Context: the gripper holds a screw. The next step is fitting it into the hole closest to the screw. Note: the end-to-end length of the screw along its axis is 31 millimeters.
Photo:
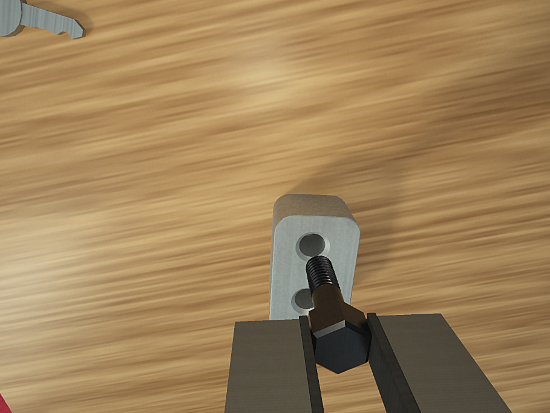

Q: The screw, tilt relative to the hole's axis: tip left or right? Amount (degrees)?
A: 0°

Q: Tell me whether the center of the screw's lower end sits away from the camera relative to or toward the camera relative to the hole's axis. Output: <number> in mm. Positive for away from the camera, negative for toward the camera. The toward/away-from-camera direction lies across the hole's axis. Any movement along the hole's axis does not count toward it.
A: -1.2

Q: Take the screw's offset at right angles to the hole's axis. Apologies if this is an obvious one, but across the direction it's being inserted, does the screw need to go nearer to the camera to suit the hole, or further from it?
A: further
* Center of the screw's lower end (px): [318, 266]
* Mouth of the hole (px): [312, 247]
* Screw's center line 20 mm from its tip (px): [331, 313]
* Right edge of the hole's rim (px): [325, 244]
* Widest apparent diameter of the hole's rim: 26 px
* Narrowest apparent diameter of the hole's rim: 23 px
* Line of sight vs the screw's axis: 34°
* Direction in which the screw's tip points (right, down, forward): [-0.02, -0.31, 0.95]
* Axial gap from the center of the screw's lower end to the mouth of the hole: 13.1 mm
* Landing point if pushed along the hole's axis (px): [312, 244]
